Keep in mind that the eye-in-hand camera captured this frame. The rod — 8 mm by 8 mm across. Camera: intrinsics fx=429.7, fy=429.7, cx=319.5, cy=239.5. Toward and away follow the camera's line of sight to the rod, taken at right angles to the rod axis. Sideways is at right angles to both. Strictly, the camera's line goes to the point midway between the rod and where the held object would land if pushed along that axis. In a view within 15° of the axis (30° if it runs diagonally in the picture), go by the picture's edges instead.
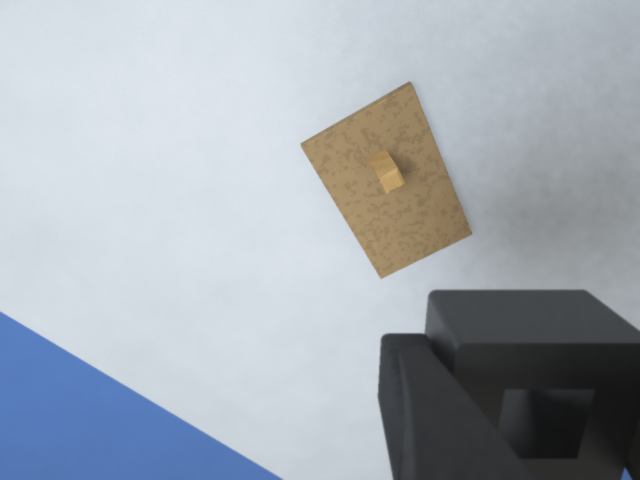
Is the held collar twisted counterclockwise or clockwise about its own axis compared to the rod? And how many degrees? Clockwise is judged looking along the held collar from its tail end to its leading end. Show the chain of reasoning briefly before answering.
Across its leading end, its midline runs from (421, 357) to (574, 357)
Matched to the rod, that would run from (428, 388) to (571, 325)
So it's rolled about 29° clockwise
Final answer: 29° clockwise
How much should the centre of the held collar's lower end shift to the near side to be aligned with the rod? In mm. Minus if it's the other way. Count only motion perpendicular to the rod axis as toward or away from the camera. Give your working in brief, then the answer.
Leading end at (497, 357), rod at (392, 182)
Gap along the axis ≈ 91.0 mm
Pushed straight on, it lands at (386, 171)
Its miss has a component of 12.6 px to the near side
Scale that way ≈ 2.31 px/mm
Offset = 12.6 / 2.31 = 5.5 mm
Final answer: -5.5
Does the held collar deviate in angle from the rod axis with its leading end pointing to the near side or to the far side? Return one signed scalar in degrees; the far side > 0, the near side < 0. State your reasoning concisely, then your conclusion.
Leading end at (497, 357)
10 mm back along its center line: (520, 391)
If it were straight, that would be at (523, 400)
The difference has a component of 8.2 px to the near side
At about 3.18 px/mm, that's 8.2 / 3.18 = 2.6 mm
Its tail end leans asin(2.6 / 10) = 15° that way, so its leading end points to the far side
Final answer: 15
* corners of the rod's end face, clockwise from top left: (383, 179), (396, 172), (402, 184), (389, 191)
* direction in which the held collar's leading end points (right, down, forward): [0.00, -0.33, 0.94]
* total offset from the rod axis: 5.4 mm
